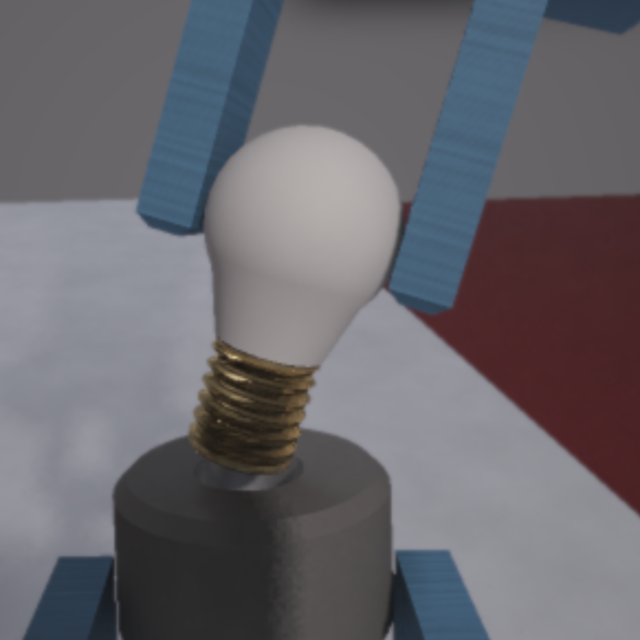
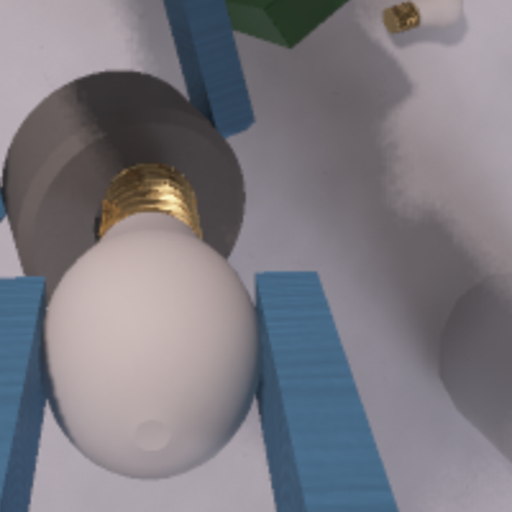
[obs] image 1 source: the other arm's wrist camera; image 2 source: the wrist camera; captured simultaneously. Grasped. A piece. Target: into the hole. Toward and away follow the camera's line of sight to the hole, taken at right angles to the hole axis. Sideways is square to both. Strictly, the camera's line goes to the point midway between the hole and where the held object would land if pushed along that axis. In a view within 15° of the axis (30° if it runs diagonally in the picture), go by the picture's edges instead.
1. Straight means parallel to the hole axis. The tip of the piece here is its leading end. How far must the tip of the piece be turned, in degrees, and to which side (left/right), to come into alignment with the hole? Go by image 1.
17 degrees, right
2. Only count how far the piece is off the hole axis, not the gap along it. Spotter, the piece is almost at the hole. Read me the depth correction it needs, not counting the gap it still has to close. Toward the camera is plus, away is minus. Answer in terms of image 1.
-4.2 mm
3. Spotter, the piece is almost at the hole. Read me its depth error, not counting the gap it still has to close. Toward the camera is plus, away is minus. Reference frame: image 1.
+4.2 mm
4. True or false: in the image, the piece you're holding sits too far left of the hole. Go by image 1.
True
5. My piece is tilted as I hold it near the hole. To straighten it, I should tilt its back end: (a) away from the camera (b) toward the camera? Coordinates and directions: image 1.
a
